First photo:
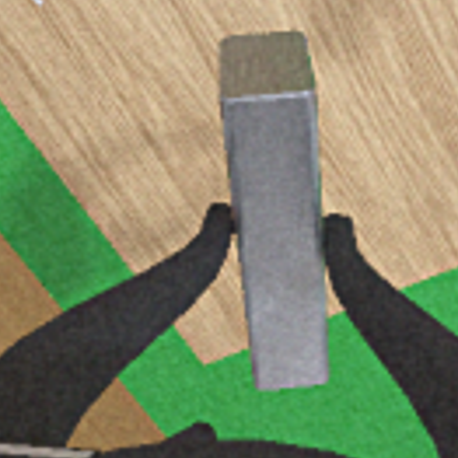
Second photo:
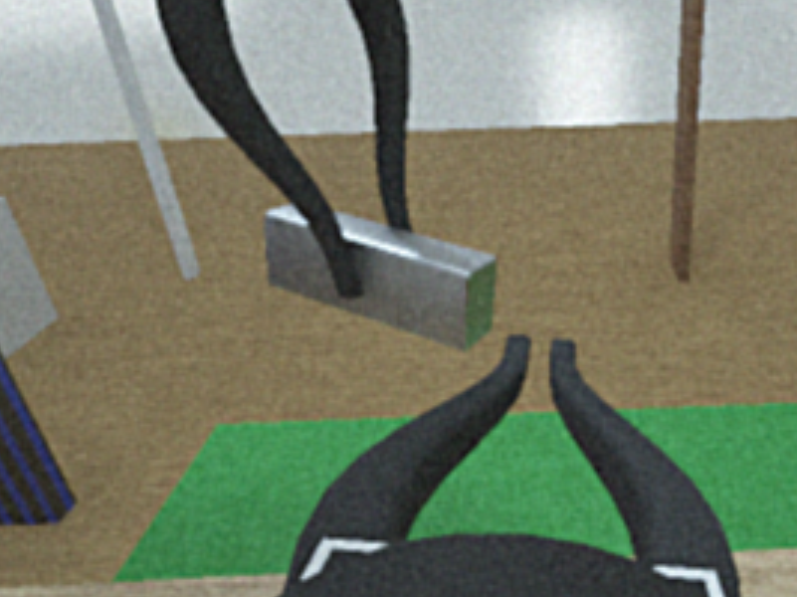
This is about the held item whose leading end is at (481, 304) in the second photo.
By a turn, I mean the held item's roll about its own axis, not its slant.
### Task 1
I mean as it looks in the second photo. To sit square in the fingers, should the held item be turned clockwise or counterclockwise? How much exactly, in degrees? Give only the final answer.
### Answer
7 deg counterclockwise
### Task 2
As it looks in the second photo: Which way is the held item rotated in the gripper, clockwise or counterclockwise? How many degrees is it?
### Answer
7 deg clockwise
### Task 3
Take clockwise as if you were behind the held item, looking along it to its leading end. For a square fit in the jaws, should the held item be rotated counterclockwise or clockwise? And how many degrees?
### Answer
7 deg clockwise
